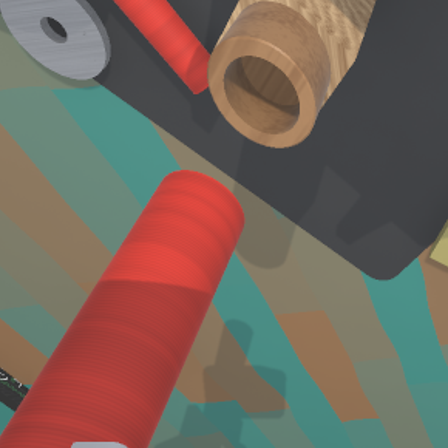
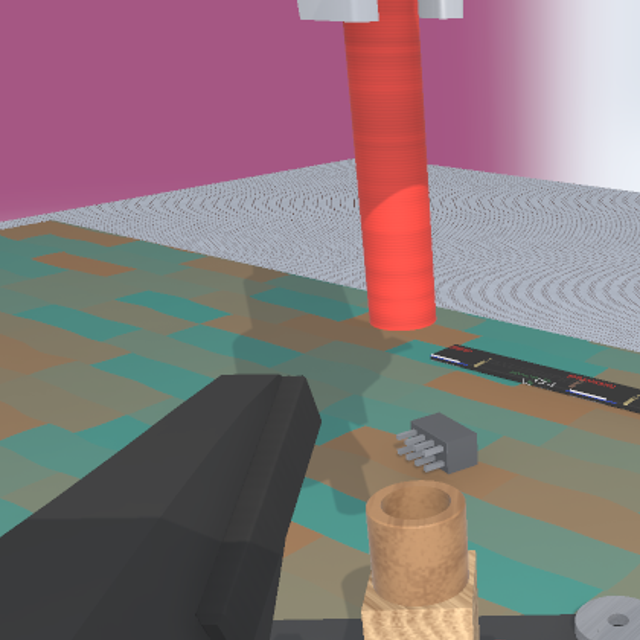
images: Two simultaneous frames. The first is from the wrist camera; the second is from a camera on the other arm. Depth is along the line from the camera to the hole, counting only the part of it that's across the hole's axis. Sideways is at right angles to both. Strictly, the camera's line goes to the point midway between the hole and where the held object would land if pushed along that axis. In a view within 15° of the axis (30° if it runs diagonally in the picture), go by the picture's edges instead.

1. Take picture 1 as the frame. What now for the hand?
It's lined up and straight, so push it straight in.

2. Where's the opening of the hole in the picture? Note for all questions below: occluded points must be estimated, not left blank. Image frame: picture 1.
[262, 97]

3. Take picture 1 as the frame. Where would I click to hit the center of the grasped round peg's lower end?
[203, 208]

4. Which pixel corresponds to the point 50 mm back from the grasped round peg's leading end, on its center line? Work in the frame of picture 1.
[87, 427]

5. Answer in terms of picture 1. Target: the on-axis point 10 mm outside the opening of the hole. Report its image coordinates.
[251, 118]

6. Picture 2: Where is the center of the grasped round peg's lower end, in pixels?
[403, 320]

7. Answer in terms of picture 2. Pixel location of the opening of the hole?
[415, 502]

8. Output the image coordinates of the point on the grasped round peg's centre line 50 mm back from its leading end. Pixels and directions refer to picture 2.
[384, 69]

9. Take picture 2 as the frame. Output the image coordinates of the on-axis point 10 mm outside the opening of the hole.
[413, 464]

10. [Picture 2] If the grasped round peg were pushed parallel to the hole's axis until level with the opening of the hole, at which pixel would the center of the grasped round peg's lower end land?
[416, 502]

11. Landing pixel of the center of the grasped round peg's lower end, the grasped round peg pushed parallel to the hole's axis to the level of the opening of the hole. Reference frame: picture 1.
[261, 97]
